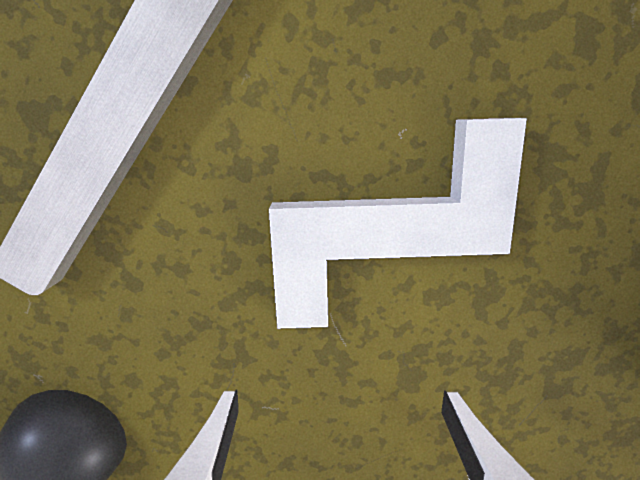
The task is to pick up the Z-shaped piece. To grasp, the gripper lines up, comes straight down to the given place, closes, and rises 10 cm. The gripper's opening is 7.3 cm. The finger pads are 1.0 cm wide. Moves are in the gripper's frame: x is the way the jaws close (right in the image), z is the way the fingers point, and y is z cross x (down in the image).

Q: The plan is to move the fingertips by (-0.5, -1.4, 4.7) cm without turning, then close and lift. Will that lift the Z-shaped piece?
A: Yes

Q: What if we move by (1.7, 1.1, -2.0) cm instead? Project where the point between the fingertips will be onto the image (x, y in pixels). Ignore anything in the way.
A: (397, 475)

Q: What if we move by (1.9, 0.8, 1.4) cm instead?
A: (385, 393)
